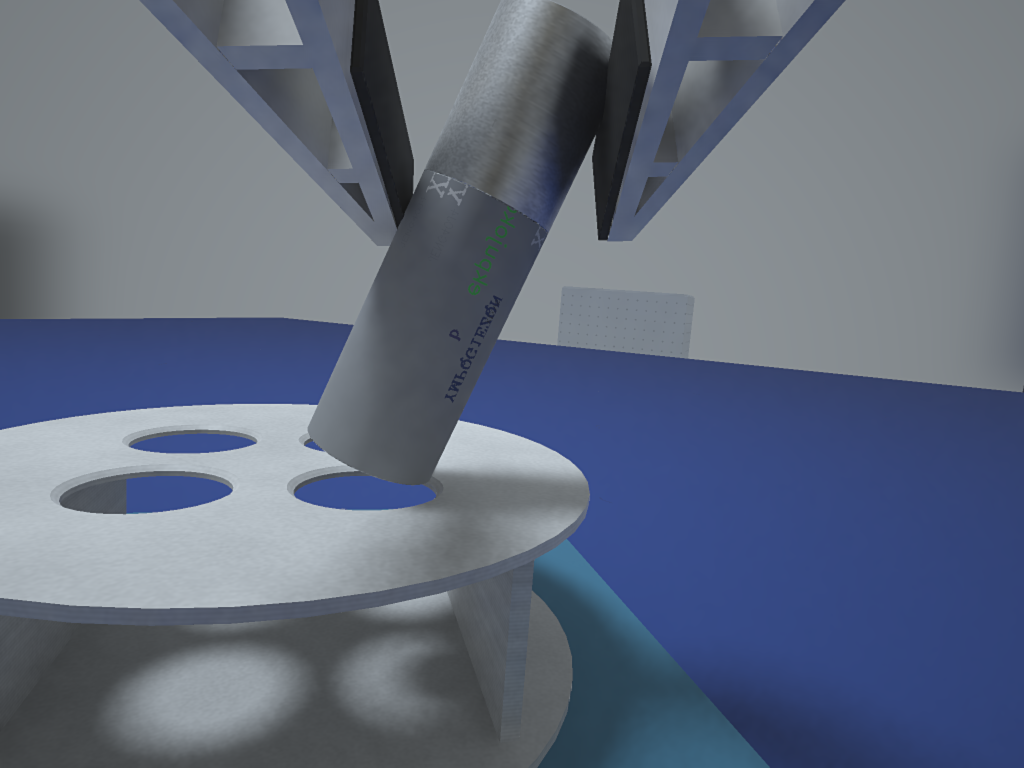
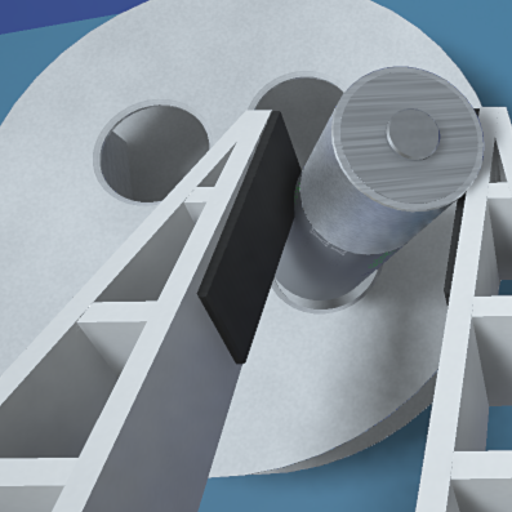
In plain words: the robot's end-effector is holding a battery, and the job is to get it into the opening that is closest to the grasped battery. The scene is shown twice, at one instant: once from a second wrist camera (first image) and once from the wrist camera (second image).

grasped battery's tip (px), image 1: [369, 453]
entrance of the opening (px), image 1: [367, 485]
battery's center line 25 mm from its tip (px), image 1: [435, 312]
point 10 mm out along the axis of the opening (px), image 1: [369, 424]
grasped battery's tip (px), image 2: [320, 250]
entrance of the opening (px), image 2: [325, 255]
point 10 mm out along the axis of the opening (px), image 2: [314, 244]
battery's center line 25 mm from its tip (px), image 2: [345, 219]
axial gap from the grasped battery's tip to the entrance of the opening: 5 mm
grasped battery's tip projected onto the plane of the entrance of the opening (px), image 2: [326, 255]
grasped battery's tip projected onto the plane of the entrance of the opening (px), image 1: [368, 485]

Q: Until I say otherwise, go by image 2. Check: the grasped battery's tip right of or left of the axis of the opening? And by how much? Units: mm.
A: 0 mm

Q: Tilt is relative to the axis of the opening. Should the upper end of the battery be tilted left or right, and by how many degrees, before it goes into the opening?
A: Left, 22 degrees

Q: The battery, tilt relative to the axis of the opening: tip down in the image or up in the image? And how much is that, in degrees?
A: 1° down
